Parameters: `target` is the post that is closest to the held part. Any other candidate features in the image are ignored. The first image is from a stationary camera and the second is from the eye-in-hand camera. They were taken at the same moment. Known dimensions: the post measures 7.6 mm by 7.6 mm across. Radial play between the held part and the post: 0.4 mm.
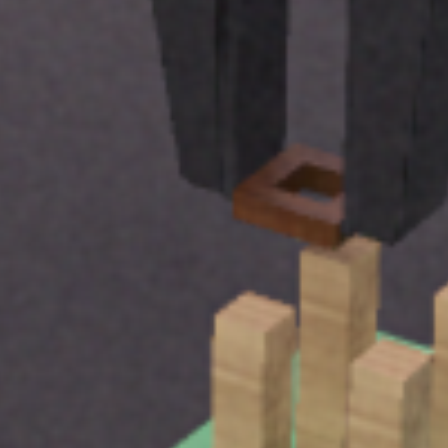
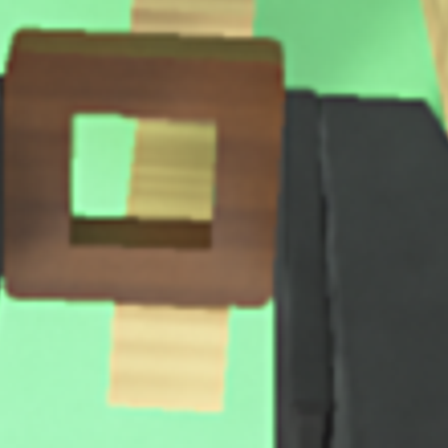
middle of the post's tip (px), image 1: (340, 246)
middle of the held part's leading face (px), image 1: (314, 210)
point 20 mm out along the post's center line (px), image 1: (345, 113)
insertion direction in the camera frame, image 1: [-0.06, 0.90, 0.42]
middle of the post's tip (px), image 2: (188, 68)
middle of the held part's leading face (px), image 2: (144, 154)
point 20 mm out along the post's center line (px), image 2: (178, 208)
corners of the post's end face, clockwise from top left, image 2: (131, 7), (253, 16), (244, 128), (124, 120)
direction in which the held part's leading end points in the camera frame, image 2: [-0.04, -0.38, 0.92]
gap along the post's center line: 6.2 mm
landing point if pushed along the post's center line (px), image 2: (149, 113)
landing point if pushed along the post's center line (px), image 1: (313, 251)

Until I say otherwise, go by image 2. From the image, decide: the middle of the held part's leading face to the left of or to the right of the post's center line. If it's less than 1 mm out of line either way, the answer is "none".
left

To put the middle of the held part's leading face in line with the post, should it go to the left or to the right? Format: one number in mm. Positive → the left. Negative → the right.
-2.2

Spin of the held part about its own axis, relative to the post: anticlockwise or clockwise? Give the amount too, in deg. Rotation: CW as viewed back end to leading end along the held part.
anticlockwise, 1°

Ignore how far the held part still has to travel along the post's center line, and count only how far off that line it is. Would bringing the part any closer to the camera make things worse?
No

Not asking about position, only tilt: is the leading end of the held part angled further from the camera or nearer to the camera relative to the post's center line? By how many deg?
0°
